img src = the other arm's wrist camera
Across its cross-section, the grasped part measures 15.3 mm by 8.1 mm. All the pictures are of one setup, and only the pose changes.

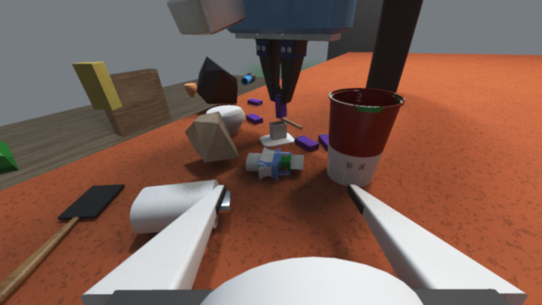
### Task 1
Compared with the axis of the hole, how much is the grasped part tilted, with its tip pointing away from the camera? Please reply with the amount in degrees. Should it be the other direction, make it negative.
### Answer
-8.8

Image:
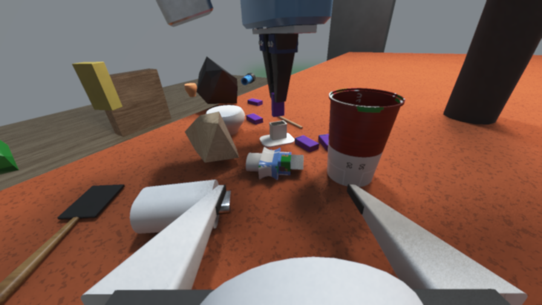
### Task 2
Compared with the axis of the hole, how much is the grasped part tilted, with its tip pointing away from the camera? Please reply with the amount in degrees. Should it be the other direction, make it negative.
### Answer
0.0

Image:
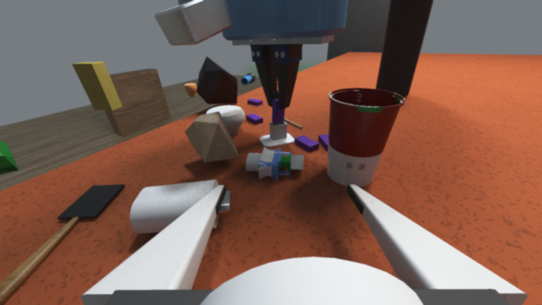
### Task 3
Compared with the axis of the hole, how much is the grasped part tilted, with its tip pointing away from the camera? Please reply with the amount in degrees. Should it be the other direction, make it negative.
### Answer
-1.3

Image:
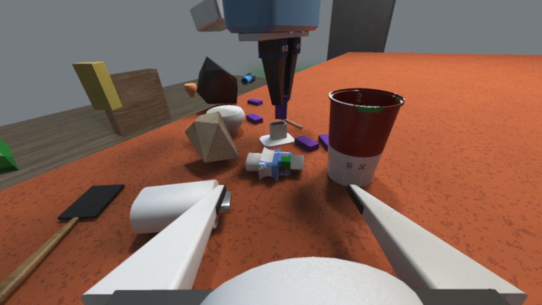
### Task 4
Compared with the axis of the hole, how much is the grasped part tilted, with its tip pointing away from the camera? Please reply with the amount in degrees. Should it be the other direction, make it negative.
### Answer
-0.6

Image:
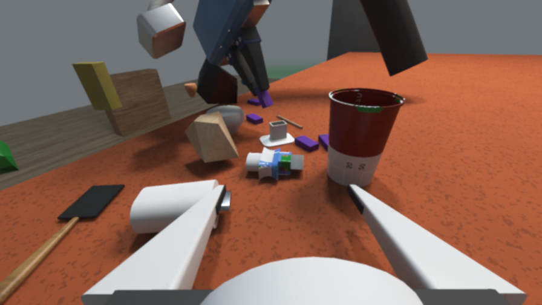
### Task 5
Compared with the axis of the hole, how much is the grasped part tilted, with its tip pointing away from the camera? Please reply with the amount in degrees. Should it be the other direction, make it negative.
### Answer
-23.1

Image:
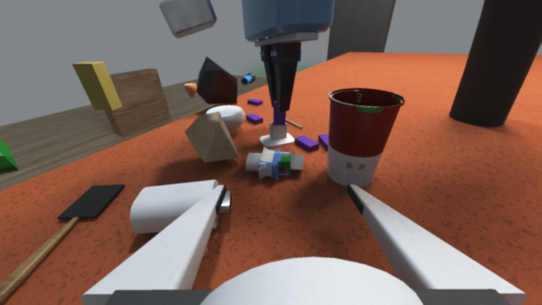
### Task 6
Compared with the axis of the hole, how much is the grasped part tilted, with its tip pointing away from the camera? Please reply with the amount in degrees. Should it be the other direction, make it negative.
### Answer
0.4
